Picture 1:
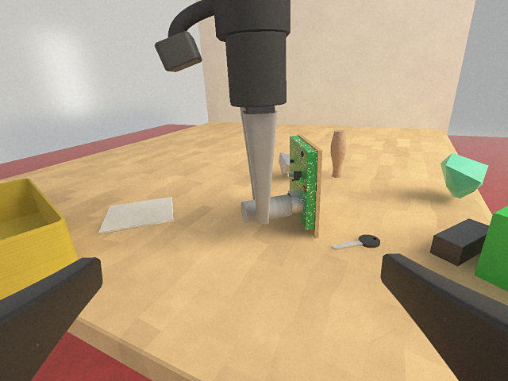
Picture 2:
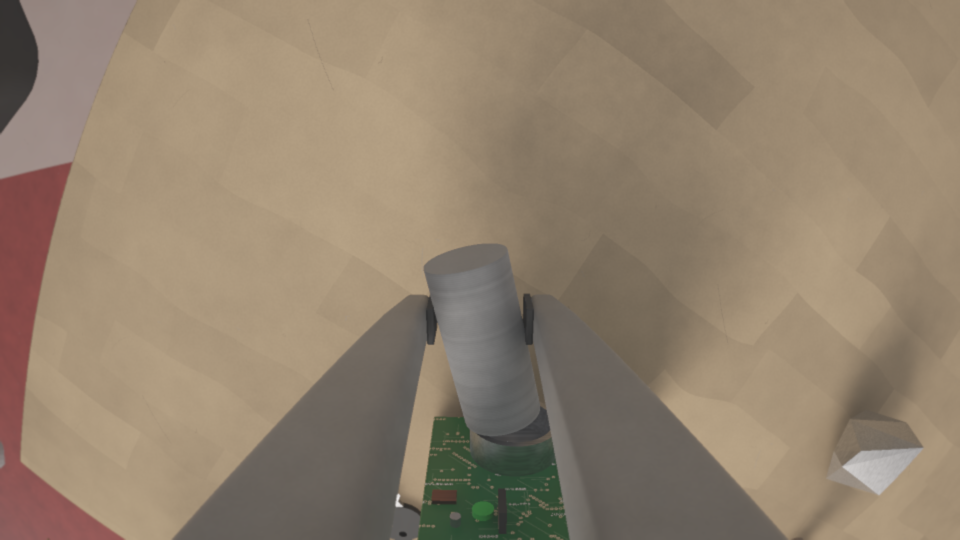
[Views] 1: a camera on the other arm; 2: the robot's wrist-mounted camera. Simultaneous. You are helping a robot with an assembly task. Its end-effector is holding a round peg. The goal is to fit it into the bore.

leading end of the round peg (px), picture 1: (288, 205)
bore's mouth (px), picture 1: (289, 203)
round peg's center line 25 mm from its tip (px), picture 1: (268, 208)
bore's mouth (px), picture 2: (515, 420)
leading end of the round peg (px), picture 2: (502, 412)
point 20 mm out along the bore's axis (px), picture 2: (516, 368)
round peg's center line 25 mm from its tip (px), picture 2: (487, 348)
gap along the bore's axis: 2.9 mm
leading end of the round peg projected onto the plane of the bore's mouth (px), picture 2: (502, 420)
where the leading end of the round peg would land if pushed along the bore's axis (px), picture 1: (290, 204)
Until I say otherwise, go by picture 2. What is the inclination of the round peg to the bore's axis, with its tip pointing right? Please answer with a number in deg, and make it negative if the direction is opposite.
+12
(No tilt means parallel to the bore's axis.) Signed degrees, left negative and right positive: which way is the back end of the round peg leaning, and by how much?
-12°
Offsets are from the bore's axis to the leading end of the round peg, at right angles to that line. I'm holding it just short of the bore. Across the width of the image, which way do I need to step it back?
To the right.
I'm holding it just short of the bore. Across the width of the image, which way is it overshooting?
To the left.
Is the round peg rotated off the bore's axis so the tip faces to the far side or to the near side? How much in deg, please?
far side, 2°
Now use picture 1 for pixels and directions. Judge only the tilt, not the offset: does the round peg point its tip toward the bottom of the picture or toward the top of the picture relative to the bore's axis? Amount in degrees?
up, 4°
